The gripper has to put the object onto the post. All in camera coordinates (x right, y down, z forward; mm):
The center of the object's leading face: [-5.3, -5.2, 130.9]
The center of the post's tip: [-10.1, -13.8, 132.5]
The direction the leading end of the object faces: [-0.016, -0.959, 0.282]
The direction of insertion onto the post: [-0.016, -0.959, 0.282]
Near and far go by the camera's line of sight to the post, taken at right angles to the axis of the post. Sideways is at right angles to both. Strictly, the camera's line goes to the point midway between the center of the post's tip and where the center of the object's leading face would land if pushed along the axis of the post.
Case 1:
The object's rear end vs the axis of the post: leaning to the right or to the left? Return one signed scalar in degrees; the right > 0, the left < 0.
0
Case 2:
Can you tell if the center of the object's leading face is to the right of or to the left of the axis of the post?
right
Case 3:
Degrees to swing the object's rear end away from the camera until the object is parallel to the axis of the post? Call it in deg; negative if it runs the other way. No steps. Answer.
0
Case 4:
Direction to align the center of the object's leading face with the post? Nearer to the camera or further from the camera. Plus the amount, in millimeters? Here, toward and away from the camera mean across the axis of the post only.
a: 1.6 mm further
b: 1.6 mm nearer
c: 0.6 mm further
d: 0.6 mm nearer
d
